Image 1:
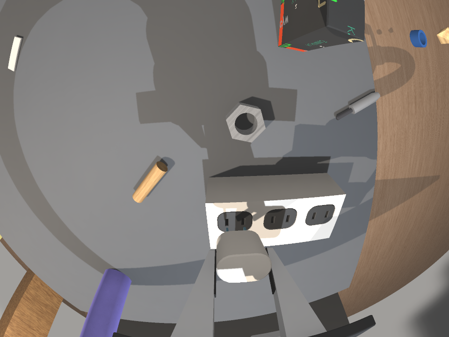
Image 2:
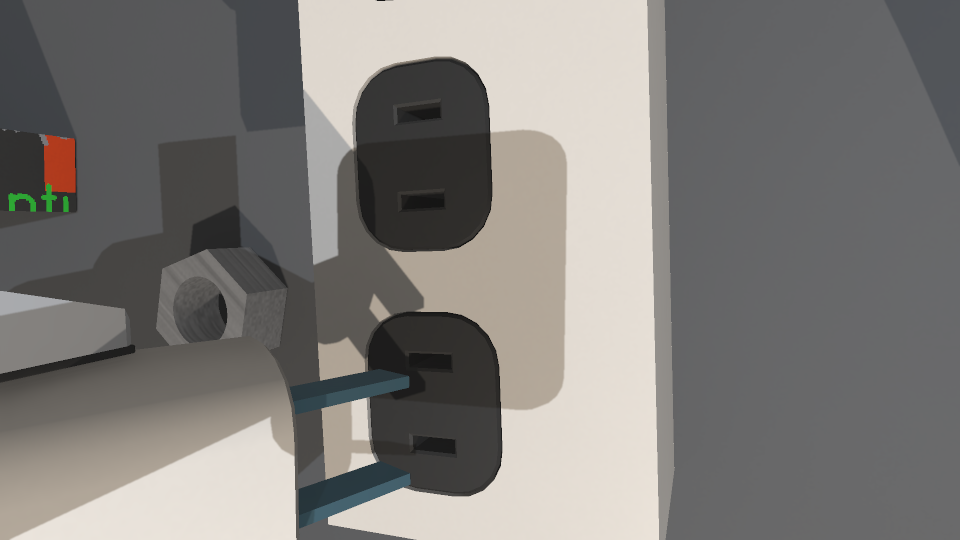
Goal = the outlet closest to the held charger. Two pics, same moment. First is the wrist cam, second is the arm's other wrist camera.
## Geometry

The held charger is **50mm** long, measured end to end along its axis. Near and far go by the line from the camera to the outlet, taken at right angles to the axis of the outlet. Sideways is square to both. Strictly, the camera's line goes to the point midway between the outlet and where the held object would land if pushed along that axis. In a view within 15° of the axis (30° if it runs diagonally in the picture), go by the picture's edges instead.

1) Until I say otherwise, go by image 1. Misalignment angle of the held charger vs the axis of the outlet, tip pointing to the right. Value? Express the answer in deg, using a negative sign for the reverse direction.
-3
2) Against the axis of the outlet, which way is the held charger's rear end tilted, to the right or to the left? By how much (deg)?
3° right
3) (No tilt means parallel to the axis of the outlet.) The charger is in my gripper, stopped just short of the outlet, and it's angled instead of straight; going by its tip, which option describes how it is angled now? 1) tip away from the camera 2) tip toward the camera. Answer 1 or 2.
1
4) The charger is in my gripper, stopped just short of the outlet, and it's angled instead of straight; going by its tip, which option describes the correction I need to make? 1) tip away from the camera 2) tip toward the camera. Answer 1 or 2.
2
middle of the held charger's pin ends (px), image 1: (235, 231)
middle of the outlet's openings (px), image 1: (235, 222)
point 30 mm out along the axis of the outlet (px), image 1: (237, 252)
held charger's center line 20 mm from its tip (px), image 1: (238, 243)
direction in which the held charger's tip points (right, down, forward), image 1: [-0.04, -0.09, 1.00]
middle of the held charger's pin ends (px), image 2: (396, 424)
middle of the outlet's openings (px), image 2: (430, 403)
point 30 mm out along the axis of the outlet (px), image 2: (299, 488)
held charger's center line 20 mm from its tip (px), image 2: (250, 467)
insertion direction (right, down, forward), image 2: [0.36, -0.07, 0.93]
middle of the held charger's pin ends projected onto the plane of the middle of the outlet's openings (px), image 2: (429, 403)
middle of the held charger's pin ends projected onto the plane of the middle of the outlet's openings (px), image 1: (235, 222)
